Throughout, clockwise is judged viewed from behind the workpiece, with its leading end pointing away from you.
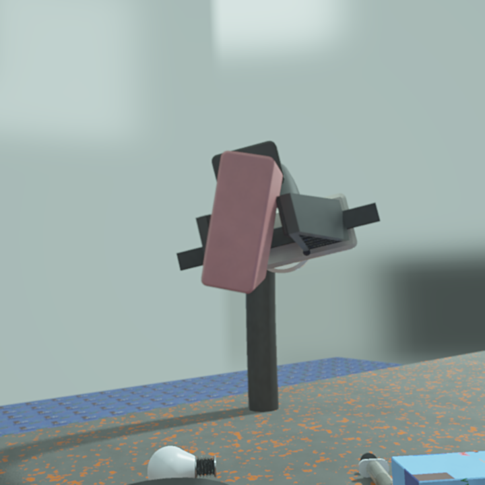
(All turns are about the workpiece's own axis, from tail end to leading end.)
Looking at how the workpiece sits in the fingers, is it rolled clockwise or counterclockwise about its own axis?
Counterclockwise
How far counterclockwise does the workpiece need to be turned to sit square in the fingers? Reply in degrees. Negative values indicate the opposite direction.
-24
